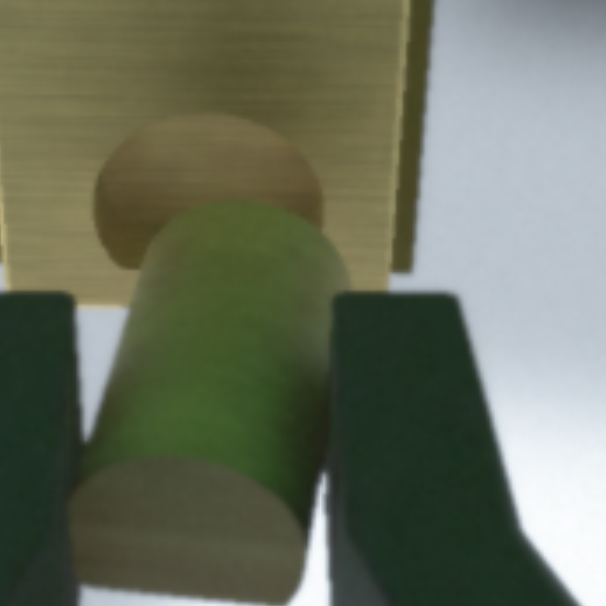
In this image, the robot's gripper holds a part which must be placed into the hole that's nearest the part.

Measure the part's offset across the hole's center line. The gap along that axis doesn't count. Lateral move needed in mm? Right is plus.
-3.8 mm

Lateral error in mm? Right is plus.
3.8 mm

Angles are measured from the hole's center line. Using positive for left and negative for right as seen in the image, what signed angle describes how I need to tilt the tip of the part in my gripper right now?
6°

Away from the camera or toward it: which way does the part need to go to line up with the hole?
toward
